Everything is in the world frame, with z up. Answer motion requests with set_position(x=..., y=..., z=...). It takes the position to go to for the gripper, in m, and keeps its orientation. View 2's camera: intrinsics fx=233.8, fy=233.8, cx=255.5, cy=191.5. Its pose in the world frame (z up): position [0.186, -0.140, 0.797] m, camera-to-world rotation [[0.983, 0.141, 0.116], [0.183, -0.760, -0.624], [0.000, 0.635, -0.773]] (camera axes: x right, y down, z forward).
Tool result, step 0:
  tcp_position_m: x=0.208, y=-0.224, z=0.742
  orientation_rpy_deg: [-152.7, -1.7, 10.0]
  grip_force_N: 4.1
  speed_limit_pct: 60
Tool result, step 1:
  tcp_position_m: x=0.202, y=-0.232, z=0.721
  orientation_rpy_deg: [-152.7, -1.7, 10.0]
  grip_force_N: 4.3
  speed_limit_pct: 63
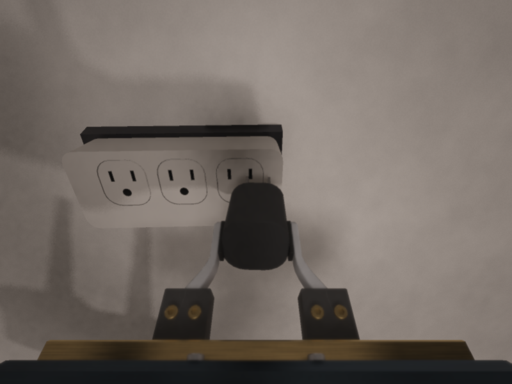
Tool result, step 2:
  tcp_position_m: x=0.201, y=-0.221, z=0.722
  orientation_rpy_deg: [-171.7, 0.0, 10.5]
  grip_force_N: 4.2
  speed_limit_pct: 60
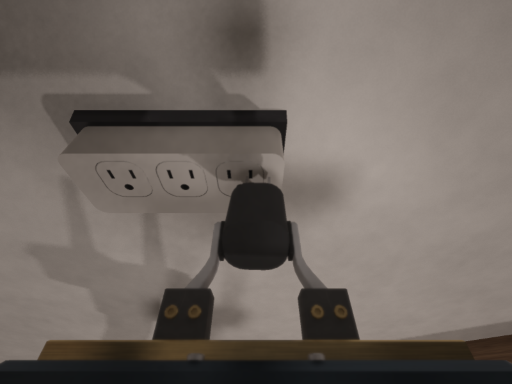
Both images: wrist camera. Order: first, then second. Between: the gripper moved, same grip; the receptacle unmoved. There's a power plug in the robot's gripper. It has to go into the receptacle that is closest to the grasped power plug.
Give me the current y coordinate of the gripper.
-0.221 m
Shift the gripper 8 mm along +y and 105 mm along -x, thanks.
set_position(x=0.096, y=-0.213, z=0.722)
